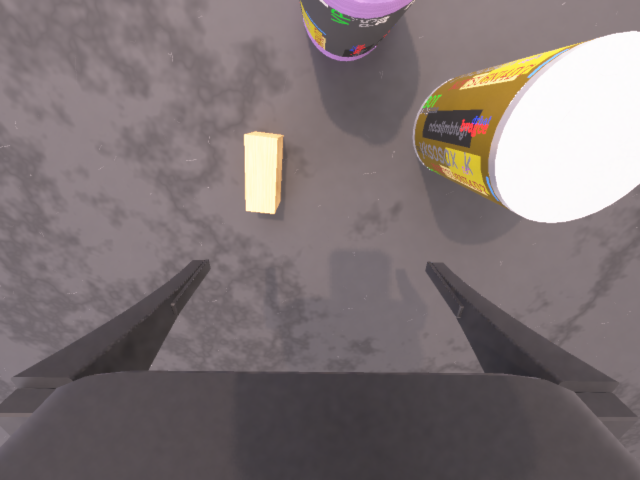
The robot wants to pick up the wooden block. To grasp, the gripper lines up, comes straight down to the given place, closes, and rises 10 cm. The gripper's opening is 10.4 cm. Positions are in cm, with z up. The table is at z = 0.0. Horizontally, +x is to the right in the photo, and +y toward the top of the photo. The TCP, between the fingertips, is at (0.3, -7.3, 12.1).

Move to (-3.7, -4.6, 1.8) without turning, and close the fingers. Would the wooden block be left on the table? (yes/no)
no

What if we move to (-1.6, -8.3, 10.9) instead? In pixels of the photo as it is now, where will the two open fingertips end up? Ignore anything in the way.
(187, 268) and (379, 270)

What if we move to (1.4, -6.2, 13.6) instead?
(216, 261) and (471, 263)

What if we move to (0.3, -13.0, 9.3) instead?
(242, 312) and (394, 314)

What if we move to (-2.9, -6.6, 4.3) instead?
(206, 200) and (345, 201)
